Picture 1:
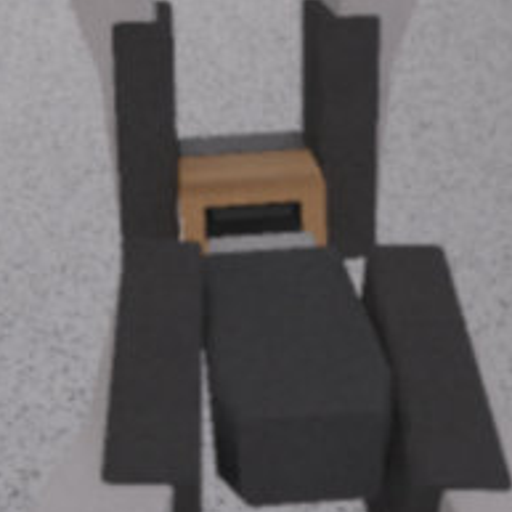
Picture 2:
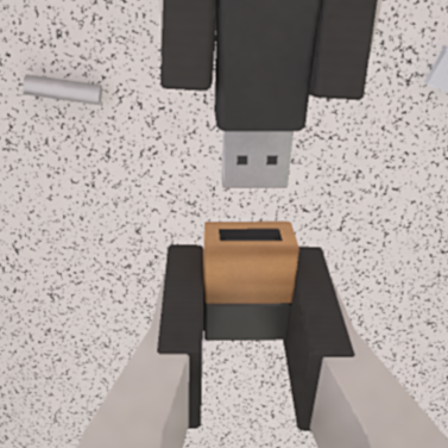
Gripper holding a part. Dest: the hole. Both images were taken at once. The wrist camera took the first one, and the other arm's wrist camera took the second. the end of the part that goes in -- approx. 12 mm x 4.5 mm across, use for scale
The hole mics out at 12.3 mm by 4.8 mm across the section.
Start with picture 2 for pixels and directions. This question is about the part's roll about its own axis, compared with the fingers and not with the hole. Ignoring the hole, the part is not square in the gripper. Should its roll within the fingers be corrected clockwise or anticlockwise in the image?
Clockwise
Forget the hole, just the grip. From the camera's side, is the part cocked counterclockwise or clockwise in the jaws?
counterclockwise
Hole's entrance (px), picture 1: (253, 221)
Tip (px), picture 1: (261, 253)
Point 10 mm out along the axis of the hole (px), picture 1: (260, 249)
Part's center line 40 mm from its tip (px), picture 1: (301, 420)
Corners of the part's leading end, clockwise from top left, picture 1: (208, 238), (312, 231), (313, 267), (210, 274)
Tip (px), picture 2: (253, 183)
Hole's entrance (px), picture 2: (250, 234)
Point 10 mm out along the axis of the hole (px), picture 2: (253, 189)
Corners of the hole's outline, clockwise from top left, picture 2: (218, 228), (279, 228), (282, 241), (219, 241)
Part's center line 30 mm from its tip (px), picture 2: (265, 11)
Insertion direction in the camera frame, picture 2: [-0.01, 0.84, 0.54]
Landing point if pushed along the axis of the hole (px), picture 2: (250, 234)
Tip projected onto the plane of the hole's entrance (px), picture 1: (253, 221)
